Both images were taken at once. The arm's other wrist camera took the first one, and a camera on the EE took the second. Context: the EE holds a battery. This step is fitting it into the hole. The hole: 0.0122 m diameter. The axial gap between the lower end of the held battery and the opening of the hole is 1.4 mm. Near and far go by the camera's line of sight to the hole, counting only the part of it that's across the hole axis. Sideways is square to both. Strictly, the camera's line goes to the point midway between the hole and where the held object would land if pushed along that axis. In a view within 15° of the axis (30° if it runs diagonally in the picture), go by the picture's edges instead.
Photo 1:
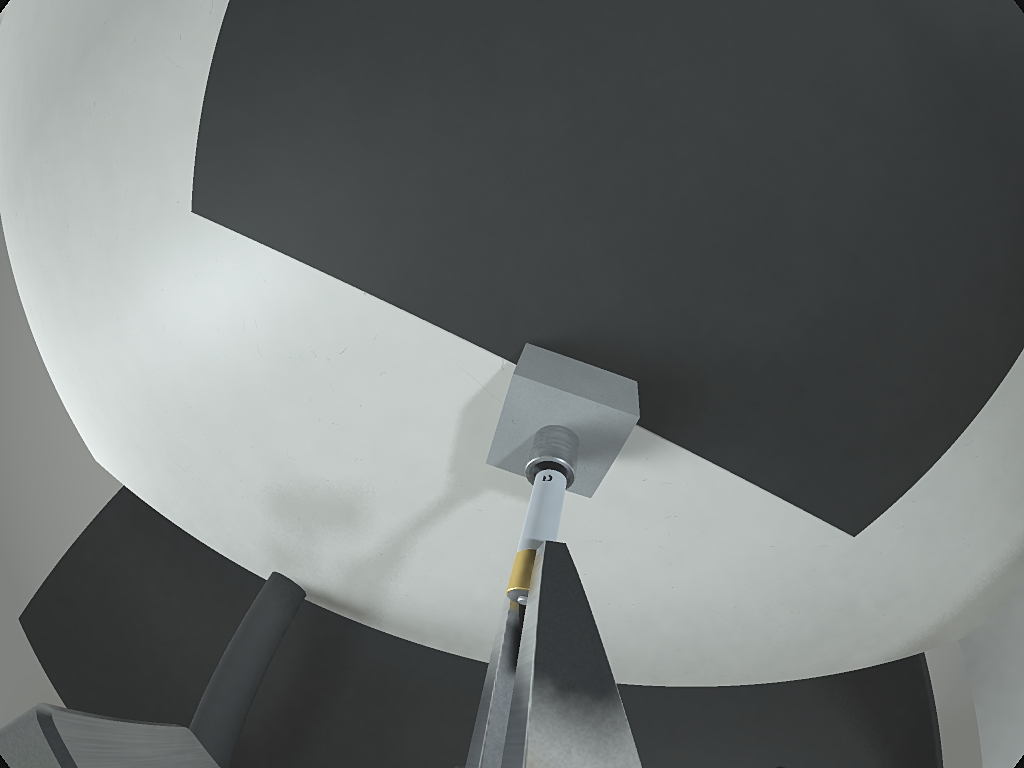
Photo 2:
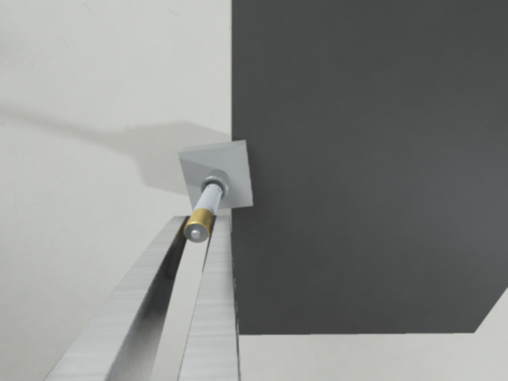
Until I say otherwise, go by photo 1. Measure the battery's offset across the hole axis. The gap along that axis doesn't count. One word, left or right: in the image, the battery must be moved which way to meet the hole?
left
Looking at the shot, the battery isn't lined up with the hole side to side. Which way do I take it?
Left
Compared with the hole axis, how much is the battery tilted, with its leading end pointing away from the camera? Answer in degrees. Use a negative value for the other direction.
-0.3
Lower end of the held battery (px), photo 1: [551, 479]
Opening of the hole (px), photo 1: [549, 475]
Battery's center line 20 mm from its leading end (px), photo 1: [541, 527]
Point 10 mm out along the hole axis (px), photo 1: [544, 498]
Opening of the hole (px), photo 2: [213, 189]
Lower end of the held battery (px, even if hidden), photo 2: [213, 191]
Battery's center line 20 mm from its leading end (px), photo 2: [207, 206]
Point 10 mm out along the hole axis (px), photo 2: [211, 196]
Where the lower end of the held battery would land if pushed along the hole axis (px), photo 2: [213, 190]
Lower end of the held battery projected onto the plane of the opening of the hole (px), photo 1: [551, 477]
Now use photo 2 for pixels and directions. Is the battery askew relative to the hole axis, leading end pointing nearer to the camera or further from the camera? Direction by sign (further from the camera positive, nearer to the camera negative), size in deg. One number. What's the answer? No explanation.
-0.4
